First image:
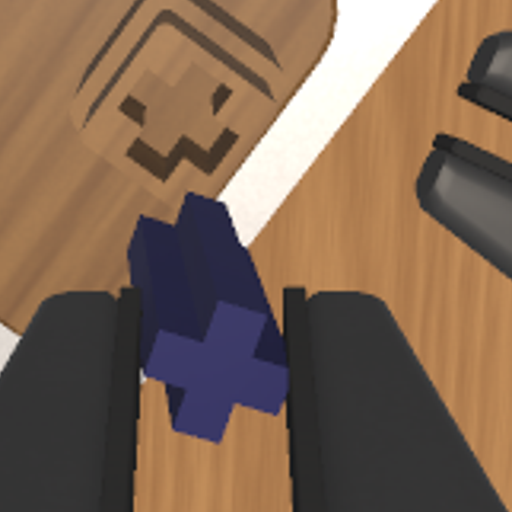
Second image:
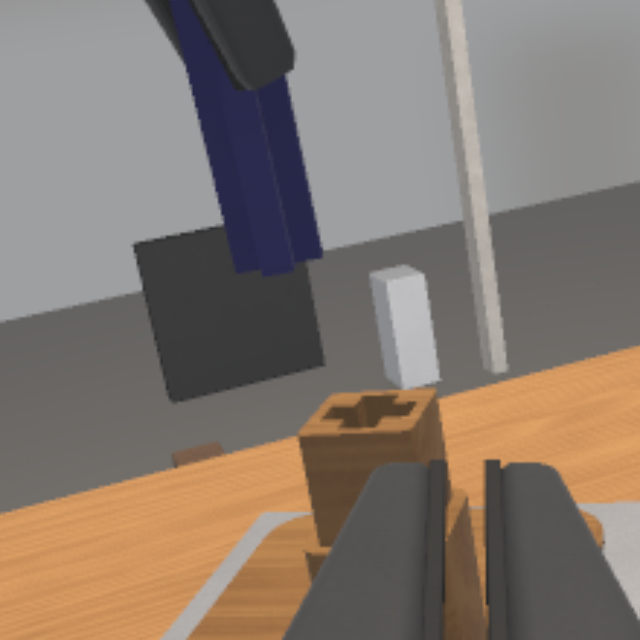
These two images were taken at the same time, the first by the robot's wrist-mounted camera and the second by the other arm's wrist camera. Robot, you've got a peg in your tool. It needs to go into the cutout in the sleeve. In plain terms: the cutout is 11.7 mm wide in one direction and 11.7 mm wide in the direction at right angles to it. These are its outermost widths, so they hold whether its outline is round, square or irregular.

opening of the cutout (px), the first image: [178, 122]
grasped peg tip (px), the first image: [187, 249]
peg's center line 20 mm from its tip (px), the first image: [206, 323]
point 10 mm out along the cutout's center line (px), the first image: [178, 139]
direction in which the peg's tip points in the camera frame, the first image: [-0.05, -0.28, 0.96]
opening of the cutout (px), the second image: [368, 411]
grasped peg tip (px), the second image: [279, 261]
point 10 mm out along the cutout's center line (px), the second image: [355, 336]
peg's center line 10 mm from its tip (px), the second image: [261, 178]
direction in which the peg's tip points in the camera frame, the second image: [0.17, 0.89, 0.42]
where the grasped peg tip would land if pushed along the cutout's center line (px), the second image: [311, 429]
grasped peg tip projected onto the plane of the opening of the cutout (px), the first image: [186, 199]

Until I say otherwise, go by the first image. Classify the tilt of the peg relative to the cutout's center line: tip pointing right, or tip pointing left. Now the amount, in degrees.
3.9° left

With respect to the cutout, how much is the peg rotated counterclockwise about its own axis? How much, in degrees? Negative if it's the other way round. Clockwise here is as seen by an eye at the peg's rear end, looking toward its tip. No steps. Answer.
17.7

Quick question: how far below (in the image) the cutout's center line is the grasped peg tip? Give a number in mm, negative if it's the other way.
7.9

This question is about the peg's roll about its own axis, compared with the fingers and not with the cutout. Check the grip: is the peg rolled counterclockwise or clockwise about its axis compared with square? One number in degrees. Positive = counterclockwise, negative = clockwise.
-19.2

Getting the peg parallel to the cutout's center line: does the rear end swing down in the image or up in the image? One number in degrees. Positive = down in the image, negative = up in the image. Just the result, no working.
-2.8
